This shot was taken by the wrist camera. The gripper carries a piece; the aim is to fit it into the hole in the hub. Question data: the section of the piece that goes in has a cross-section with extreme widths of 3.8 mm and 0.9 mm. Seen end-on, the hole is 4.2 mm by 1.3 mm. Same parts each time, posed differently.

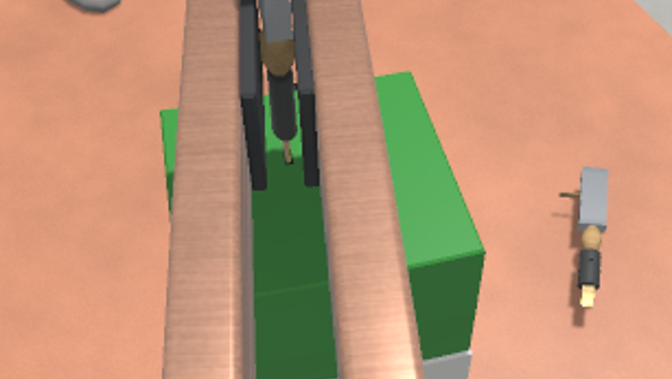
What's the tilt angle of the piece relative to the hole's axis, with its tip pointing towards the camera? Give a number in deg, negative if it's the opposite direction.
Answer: 0
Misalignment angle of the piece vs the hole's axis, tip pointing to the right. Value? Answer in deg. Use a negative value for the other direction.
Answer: 0
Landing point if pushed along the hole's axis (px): (287, 156)

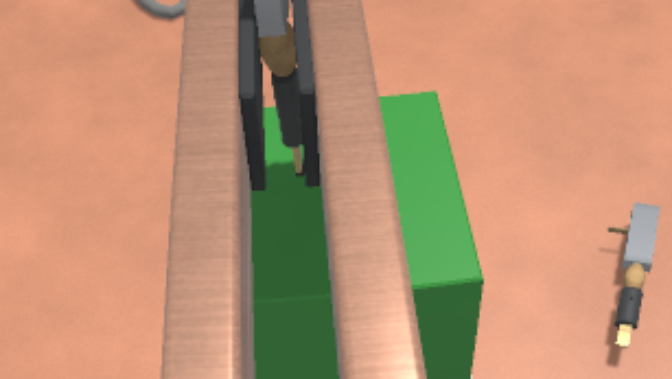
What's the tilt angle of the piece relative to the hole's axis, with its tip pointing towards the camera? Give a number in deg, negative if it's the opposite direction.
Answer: 5
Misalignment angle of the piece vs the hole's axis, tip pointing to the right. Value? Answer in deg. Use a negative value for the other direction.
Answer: 3
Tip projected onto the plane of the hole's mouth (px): (300, 174)

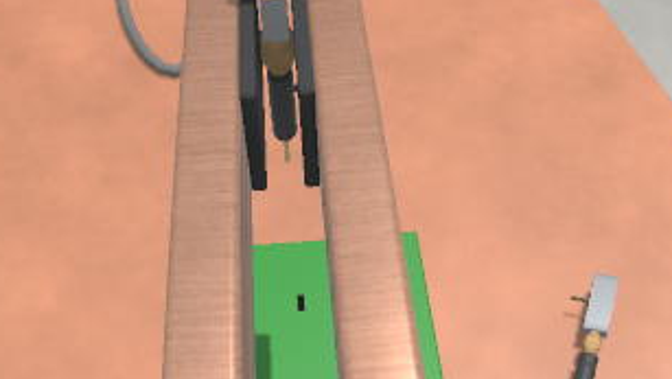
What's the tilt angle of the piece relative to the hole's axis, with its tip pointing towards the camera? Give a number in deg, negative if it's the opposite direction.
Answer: 0
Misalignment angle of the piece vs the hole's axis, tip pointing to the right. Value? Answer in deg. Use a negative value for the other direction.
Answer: 0
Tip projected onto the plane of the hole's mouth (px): (300, 302)

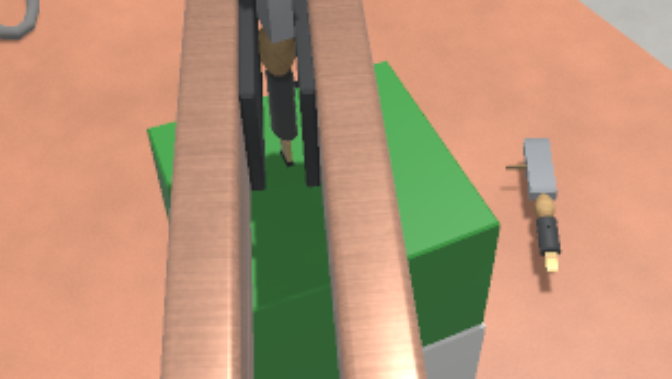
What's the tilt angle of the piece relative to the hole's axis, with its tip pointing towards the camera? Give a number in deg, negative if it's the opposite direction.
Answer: 0
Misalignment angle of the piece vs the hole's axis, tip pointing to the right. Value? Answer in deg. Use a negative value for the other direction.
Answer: 0
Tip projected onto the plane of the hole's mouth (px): (287, 158)

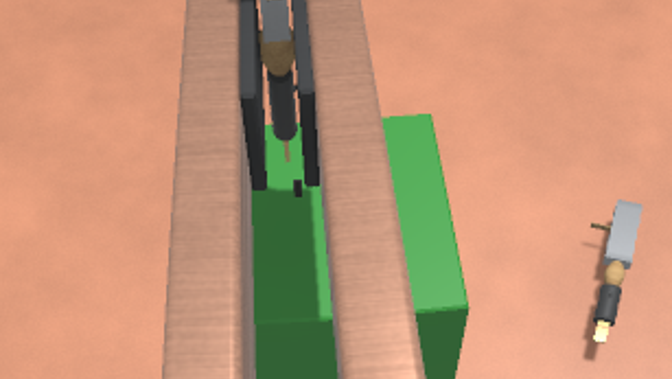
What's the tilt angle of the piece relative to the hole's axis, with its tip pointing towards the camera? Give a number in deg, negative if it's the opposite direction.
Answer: 2
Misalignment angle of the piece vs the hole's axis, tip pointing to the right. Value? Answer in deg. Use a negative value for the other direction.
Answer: 1
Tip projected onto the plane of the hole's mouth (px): (289, 188)

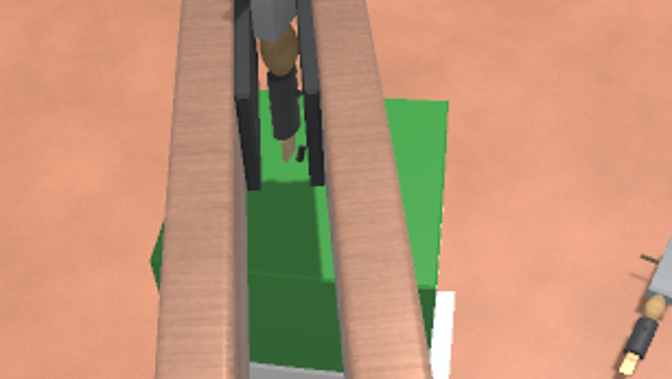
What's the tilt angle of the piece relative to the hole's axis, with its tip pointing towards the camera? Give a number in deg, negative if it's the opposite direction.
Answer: 0
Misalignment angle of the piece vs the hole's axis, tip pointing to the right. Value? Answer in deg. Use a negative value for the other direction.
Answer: 0
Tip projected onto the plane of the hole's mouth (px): (292, 184)

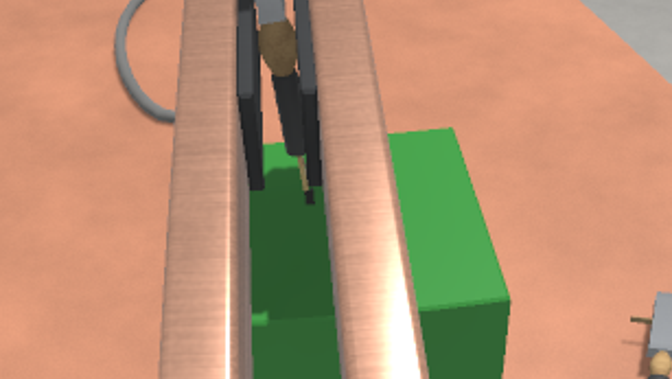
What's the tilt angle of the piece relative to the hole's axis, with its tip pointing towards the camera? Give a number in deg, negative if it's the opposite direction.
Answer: 10
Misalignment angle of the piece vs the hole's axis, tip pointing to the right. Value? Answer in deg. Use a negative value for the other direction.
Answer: 6
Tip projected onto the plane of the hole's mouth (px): (306, 192)
